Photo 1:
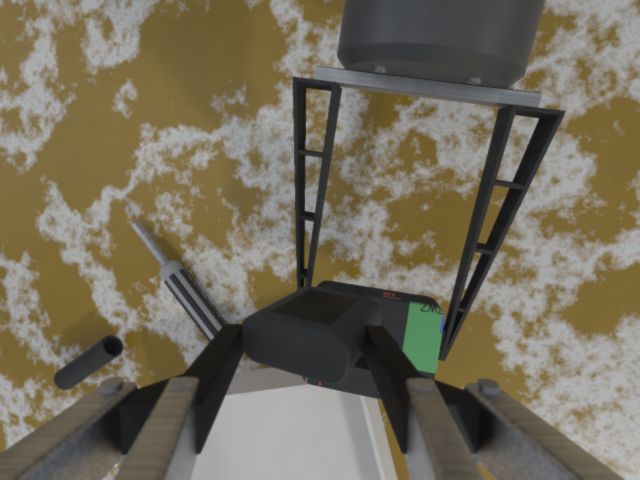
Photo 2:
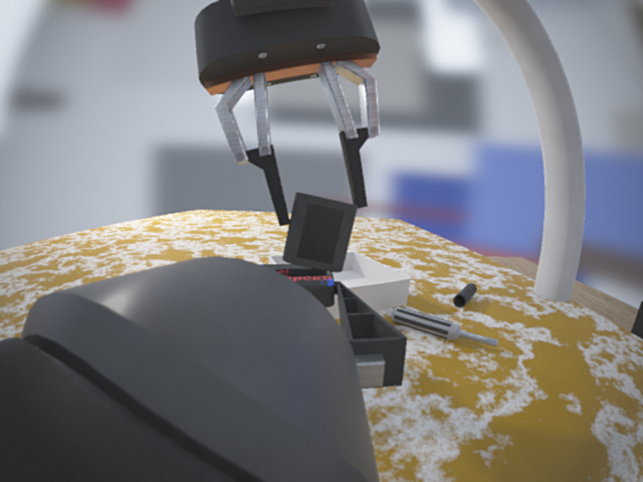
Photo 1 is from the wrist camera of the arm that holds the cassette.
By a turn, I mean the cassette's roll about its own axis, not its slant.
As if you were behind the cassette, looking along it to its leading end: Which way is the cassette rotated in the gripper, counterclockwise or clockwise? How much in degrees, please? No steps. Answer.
Clockwise, 3 degrees
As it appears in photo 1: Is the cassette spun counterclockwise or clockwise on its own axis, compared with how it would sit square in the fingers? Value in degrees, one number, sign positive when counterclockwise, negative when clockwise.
-3
